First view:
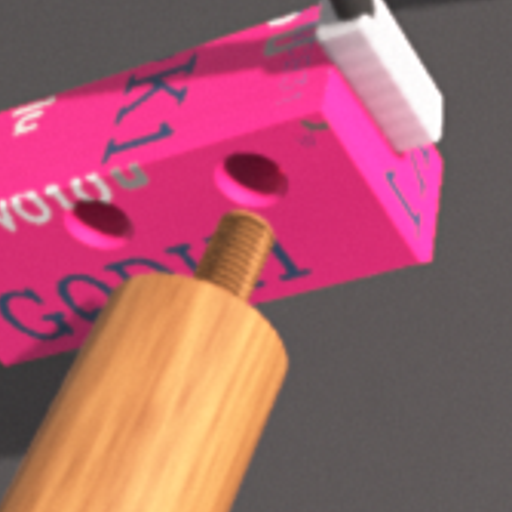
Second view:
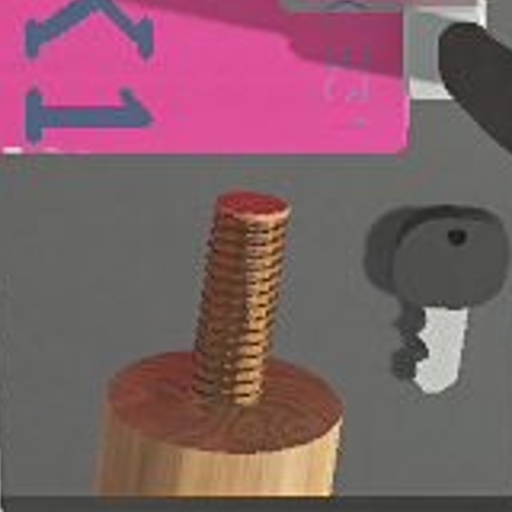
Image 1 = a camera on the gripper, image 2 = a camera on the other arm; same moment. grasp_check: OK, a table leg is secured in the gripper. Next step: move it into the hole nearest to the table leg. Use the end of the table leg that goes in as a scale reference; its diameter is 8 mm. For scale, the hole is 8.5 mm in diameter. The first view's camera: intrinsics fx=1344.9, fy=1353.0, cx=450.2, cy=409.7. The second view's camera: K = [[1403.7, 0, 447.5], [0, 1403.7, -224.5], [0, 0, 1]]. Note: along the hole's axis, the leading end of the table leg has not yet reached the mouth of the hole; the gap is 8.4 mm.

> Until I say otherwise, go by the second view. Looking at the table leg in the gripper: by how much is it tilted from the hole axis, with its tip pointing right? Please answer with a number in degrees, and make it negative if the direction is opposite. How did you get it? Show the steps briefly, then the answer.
Tip at [252, 202]
20 mm back along its center line: [225, 397]
If it were straight, that would be at [254, 391]
The difference has a component of 28.8 px left
At about 9.86 px/mm, that's 28.8 / 9.86 = 2.9 mm
Its rear end leans asin(2.9 / 20) = 8° that way, so its tip points right
=> 8

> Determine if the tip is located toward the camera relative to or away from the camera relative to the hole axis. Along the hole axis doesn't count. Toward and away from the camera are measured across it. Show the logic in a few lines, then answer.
The second view: tip at [252, 202], hole at [249, 126]
The first view: tip at [247, 230], hole at [251, 179]
Let g be the gap along the axis, d the offset away from the second view's camera, and s the offset to the right in the second view
s ≈ 0.3 mm
In the second view it looks 7.6 mm out along the axis: 0.95 g - 0.3 d = 7.6
In the first view it looks 6.7 mm out along the axis: 0.72 g + 0.59 d - 0.37 s = 6.7
Solving: g = 8.4 mm, d = 1.3 mm
=> away

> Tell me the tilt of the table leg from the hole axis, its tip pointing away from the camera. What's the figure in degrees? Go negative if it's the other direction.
4
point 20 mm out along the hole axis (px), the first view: [226, 289]
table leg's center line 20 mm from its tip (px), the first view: [195, 340]
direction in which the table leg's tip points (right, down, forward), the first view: [0.24, -0.77, 0.59]
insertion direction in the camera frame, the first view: [0.08, -0.81, 0.59]
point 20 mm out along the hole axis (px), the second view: [250, 319]
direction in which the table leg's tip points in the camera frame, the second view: [0.14, -0.99, 0.02]
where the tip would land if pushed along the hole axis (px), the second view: [251, 122]
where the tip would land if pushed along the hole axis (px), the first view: [257, 186]

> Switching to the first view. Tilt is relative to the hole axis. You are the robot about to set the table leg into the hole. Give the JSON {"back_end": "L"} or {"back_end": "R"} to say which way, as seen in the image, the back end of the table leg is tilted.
{"back_end": "L"}
